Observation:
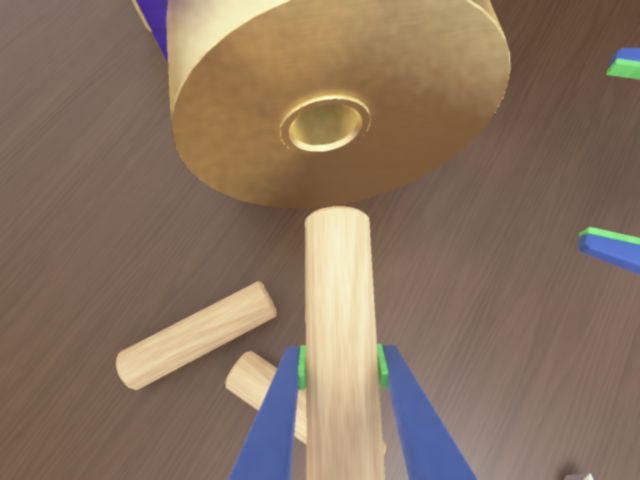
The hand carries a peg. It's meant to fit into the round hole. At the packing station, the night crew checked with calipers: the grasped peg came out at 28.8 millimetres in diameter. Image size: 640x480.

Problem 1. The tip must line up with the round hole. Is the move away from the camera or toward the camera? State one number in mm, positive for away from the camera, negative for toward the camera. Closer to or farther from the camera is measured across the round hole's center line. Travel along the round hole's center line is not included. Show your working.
Tip at (336, 217), round hole at (325, 129)
Gap along the axis ≈ 43.4 mm
Pushed straight in, it lands at (321, 137)
Its miss has a component of 6.4 px away from the camera
Scale that way ≈ 1.23 px/mm
Offset = 6.4 / 1.23 = 5.2 mm
Final answer: -5.2
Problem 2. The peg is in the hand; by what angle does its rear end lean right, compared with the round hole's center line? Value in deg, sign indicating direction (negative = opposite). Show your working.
Tip at (336, 217)
50 mm back along its center line: (340, 330)
If it were straight, that would be at (358, 328)
The difference has a component of 18.1 px left
At about 2.43 px/mm, that's 18.1 / 2.43 = 7.4 mm
Its rear end leans asin(7.4 / 50) = 9° that way, so its tip points right
Final answer: -9
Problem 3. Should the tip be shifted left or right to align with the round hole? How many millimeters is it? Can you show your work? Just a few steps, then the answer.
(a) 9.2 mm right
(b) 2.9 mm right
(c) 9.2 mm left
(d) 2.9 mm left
Tip at (336, 217), round hole at (325, 129)
Gap along the axis ≈ 43.4 mm
Pushed straight in, it lands at (321, 137)
Its miss has a component of 5.9 px left
Scale that way ≈ 2.07 px/mm
Offset = 5.9 / 2.07 = 2.9 mm
Final answer: b
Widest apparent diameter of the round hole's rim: 66 px
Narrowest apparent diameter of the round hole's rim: 40 px
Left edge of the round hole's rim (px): (293, 136)
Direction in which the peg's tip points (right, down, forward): [-0.02, -0.95, 0.31]
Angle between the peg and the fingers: 53 degrees
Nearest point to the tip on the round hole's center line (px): (342, 211)
